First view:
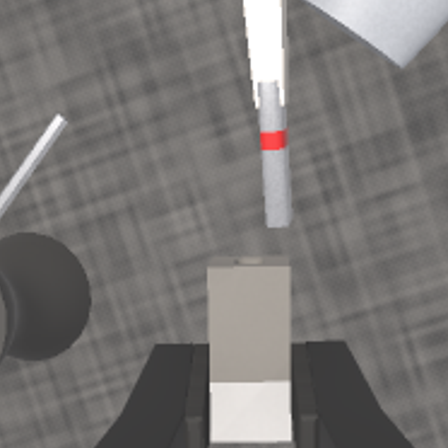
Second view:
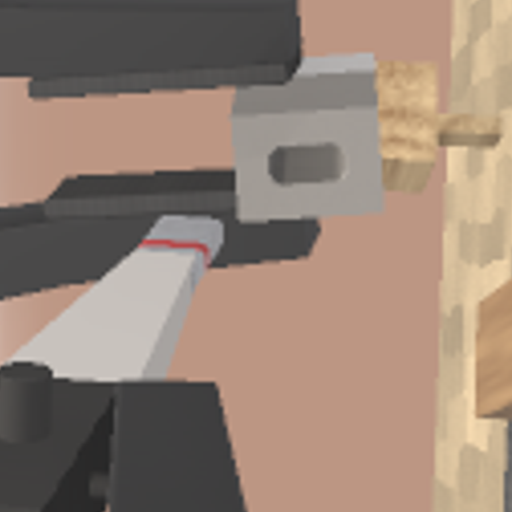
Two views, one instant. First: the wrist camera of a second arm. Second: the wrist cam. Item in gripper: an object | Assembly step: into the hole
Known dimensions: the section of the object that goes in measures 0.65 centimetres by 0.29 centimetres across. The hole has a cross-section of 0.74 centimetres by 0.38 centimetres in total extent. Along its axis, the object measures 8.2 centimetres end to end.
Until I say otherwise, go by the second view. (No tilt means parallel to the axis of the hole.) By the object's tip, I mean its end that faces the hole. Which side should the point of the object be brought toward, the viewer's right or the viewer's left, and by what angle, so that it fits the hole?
The viewer's left, 6°
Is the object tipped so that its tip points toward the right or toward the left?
Its tip points toward the right.
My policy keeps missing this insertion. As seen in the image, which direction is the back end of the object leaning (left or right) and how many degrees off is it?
Left, 6 degrees
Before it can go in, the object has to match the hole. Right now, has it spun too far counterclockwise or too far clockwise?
clockwise
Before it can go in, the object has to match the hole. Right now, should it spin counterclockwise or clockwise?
counterclockwise
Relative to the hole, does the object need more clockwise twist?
No.
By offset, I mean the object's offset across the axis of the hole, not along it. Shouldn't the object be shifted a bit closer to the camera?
Yes
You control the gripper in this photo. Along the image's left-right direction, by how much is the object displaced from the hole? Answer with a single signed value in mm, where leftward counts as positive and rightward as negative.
+11 mm
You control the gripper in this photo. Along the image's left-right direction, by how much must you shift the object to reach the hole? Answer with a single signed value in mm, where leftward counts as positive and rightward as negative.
-11 mm
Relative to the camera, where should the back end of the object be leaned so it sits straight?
Away from the camera
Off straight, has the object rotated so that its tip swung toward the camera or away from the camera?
Away from the camera
